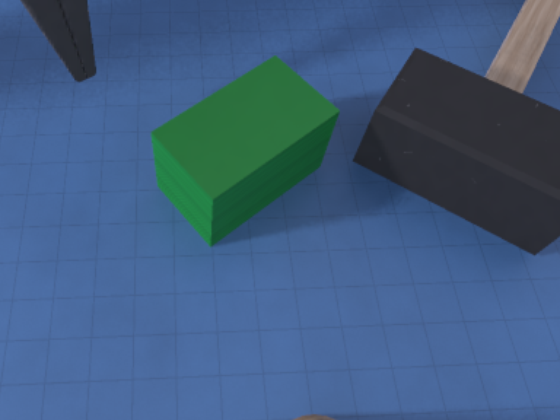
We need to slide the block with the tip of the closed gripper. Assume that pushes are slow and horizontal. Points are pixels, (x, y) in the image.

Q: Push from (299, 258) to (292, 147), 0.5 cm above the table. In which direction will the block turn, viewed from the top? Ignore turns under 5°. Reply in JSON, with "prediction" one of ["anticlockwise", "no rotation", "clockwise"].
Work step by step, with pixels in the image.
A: In the image, it goes mostly up.
The center of mass is at (243, 151). Projected to the push's height, it's at (240, 171).
The push's line passes right of the center of mass.
Pushing up, right of the center of mass, turns it counterclockwise.
Answer: {"prediction": "anticlockwise"}
